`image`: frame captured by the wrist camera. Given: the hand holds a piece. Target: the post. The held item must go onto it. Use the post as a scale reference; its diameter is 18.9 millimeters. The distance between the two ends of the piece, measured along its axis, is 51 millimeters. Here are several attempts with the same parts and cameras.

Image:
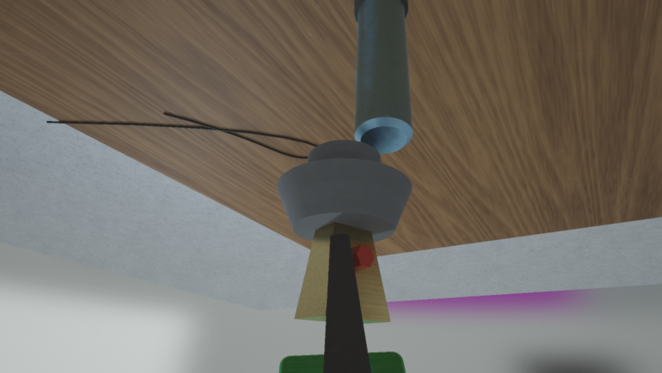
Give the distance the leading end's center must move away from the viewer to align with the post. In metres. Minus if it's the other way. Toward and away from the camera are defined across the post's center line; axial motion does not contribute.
-0.006

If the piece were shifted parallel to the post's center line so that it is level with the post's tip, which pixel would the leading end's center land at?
(344, 150)

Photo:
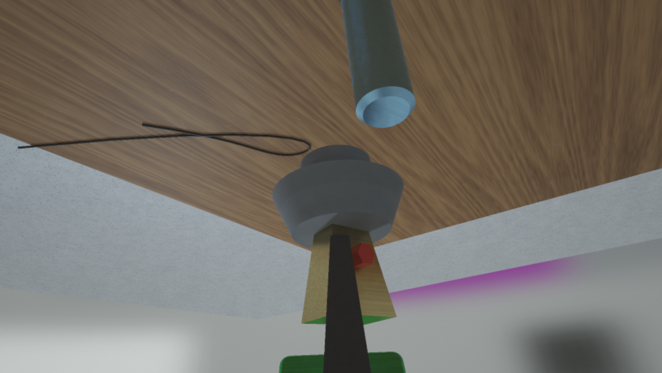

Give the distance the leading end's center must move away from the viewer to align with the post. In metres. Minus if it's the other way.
-0.015

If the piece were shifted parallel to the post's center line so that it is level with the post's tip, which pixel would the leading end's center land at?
(333, 148)

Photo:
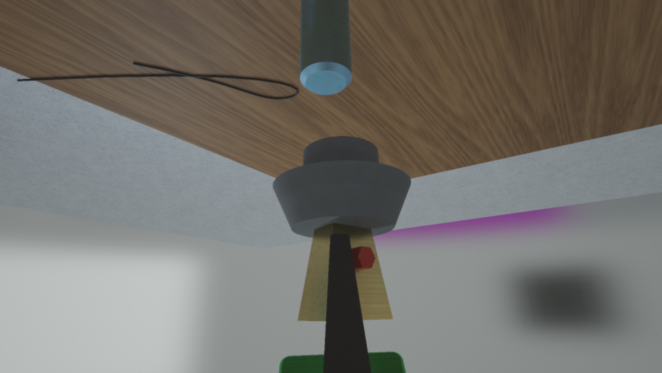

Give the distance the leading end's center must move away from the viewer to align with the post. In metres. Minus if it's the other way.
0.003

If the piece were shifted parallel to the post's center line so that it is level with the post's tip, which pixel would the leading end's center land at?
(338, 78)

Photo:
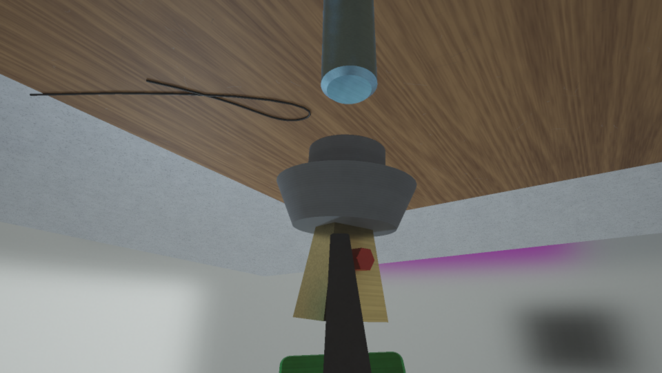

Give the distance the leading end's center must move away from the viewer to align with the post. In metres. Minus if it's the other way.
-0.005

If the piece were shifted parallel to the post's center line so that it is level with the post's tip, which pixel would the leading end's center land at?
(347, 99)

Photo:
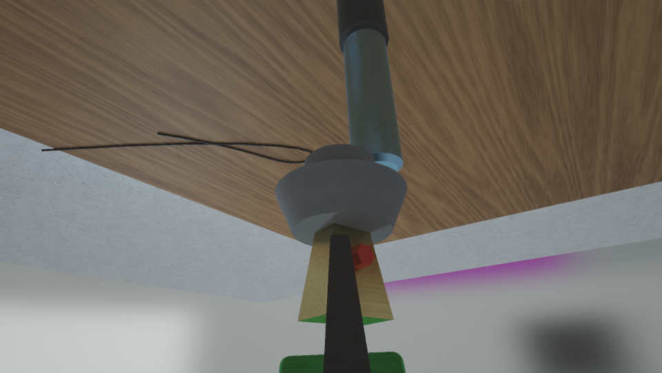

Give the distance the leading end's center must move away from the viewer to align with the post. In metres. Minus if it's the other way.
0.009

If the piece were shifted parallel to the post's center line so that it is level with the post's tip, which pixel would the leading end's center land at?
(339, 162)

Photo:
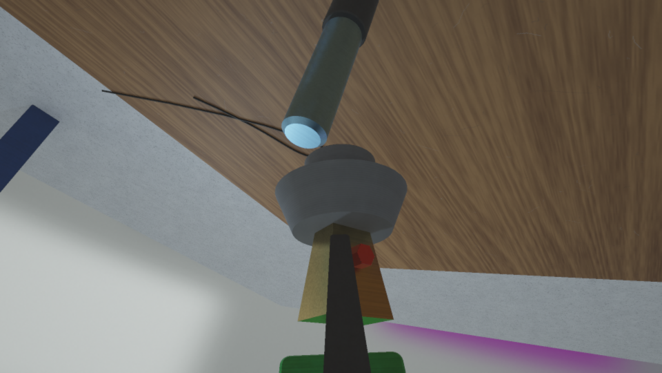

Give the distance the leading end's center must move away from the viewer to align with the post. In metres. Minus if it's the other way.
0.013

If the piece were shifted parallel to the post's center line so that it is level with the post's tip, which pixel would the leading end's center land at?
(349, 132)

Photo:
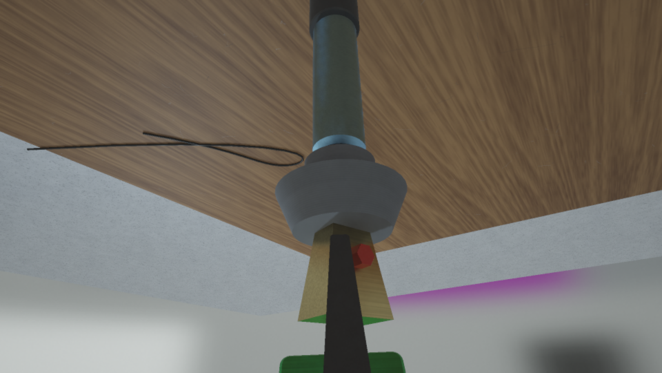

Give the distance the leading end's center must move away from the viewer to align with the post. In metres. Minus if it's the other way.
0.000

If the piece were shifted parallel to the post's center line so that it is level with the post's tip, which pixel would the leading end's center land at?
(339, 155)

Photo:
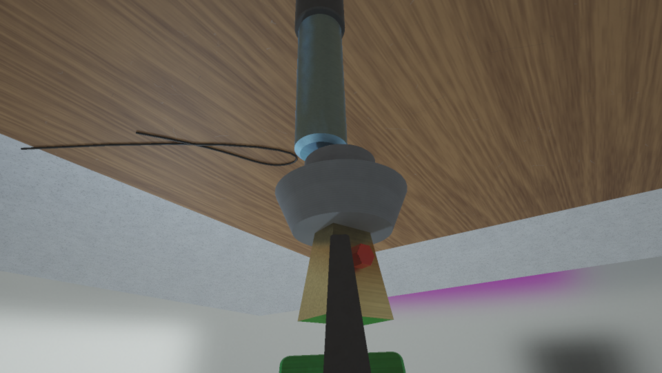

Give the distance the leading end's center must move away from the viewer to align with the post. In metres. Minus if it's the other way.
0.000

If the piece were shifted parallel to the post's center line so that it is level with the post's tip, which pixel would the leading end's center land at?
(339, 153)
